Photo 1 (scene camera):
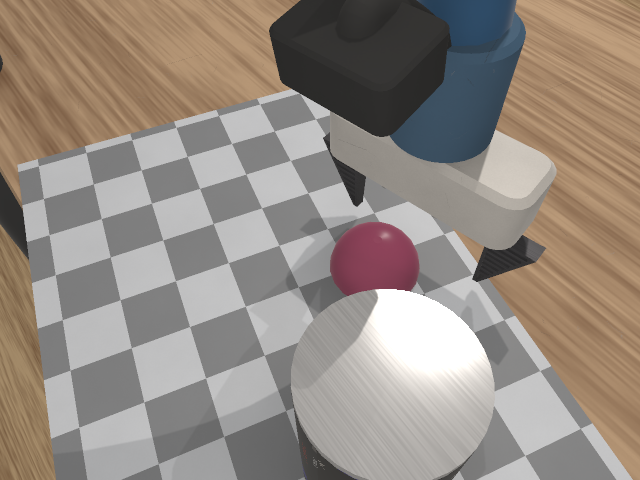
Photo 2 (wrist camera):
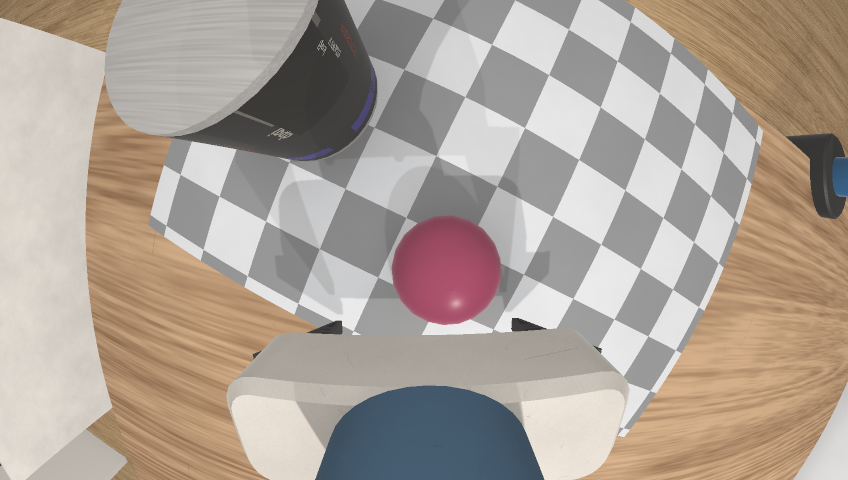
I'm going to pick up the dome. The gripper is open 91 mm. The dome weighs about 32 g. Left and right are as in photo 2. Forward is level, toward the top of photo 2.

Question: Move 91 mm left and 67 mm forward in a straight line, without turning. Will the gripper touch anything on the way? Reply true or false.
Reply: true
